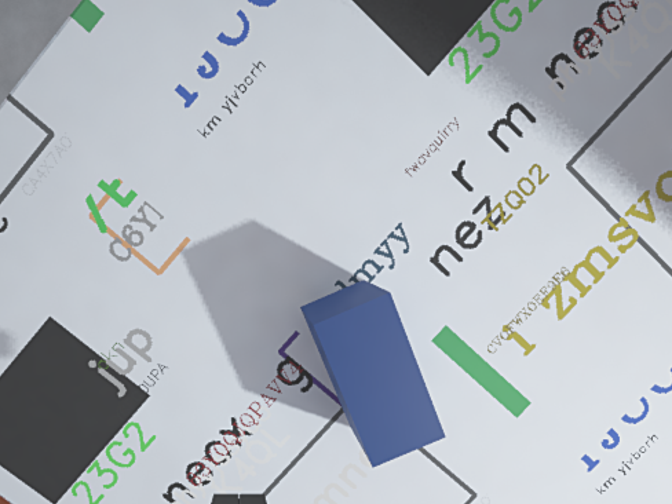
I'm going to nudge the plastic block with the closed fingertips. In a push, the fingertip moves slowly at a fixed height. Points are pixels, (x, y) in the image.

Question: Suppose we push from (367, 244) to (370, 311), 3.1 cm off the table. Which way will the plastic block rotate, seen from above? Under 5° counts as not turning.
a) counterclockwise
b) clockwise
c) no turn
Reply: c
